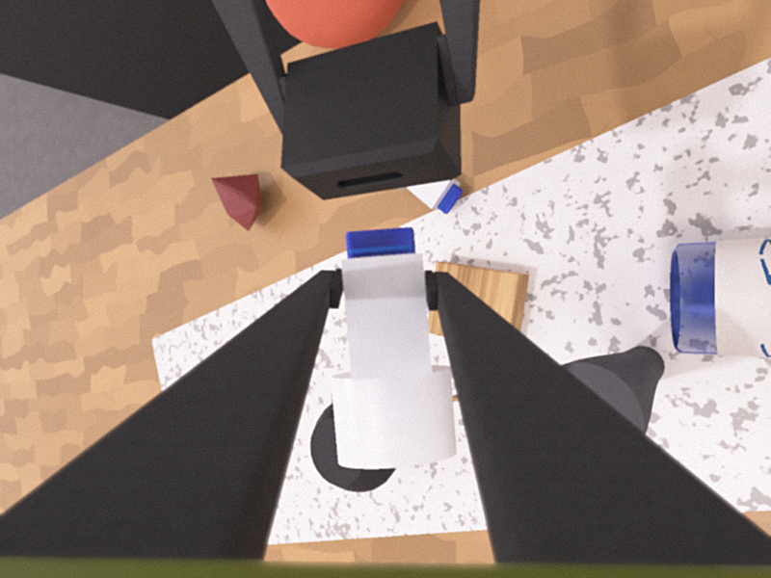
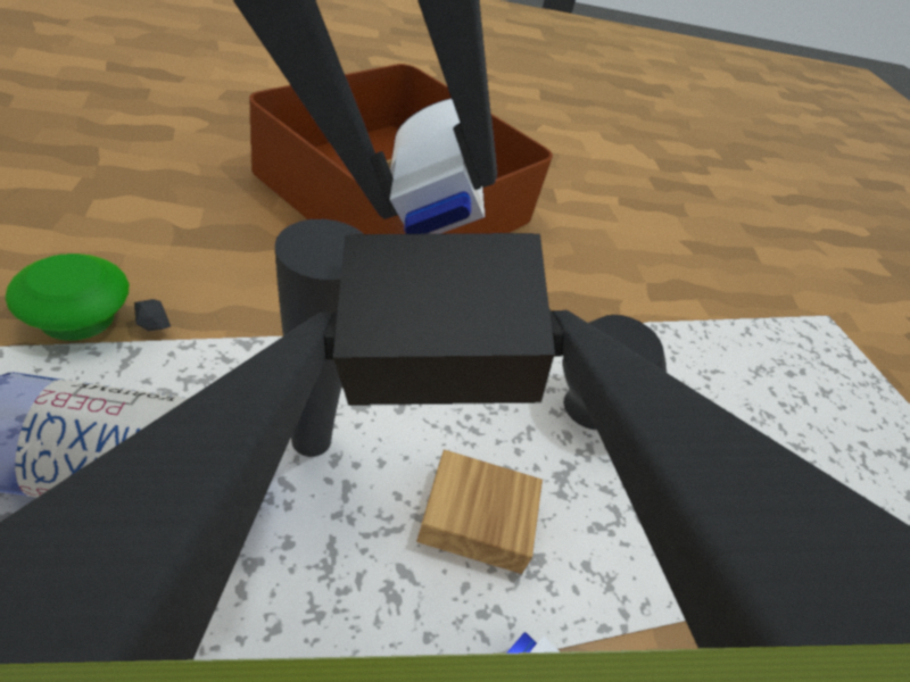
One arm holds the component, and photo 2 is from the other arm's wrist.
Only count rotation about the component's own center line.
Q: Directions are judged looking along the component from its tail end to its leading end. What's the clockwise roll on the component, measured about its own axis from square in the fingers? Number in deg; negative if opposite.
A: 1
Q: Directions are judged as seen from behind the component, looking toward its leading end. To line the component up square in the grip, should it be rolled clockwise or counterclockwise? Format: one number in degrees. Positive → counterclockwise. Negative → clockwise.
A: 1
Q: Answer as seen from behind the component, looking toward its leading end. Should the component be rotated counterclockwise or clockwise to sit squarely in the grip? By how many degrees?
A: counterclockwise, 1°
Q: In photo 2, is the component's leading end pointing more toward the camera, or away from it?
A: toward
